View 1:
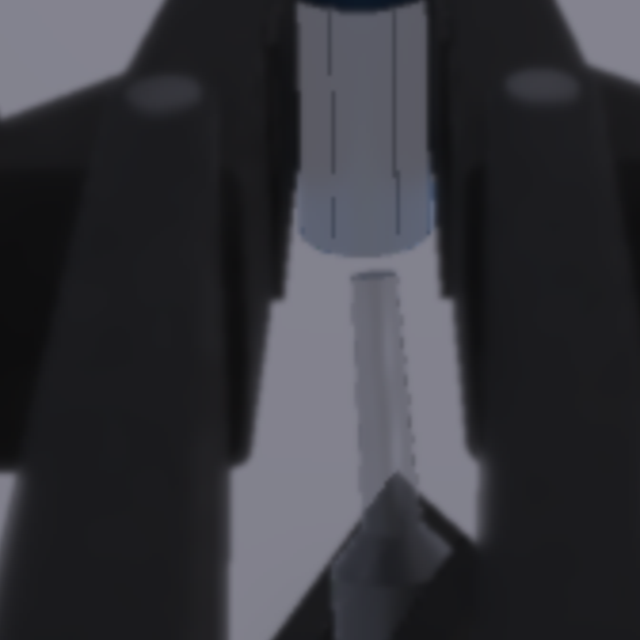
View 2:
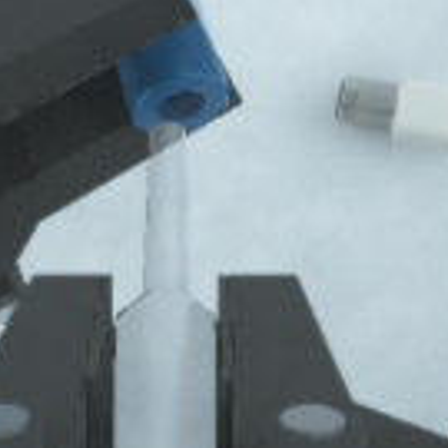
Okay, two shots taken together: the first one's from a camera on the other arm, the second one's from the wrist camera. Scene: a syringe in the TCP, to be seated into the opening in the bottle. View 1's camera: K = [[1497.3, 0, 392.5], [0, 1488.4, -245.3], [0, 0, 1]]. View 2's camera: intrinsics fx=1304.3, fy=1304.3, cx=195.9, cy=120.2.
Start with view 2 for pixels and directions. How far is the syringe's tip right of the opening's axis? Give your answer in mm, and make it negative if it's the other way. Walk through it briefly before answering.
Tip at (167, 131), opening at (181, 106)
Gap along the axis ≈ 3.0 mm
Pushed straight in, it lands at (161, 111)
Its miss has a component of 20.3 px left
Scale that way ≈ 8.68 px/mm
Offset = 20.3 / 8.68 = 2.3 mm
So: -2.3
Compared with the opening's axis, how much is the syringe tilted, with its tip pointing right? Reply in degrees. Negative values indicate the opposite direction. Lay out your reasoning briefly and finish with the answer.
Tip at (167, 131)
30 mm back along its center line: (164, 380)
If it were straight, that would be at (240, 369)
The difference has a component of 76.0 px left
At about 9.88 px/mm, that's 76.0 / 9.88 = 7.7 mm
Its rear end leans asin(7.7 / 30) = 15° that way, so its tip points right
So: 15
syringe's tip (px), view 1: (374, 274)
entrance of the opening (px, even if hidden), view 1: (365, 232)
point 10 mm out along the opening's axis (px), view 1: (367, 340)
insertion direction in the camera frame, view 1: [-0.01, -1.00, -0.08]
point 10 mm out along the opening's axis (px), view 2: (204, 178)
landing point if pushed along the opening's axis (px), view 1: (373, 242)
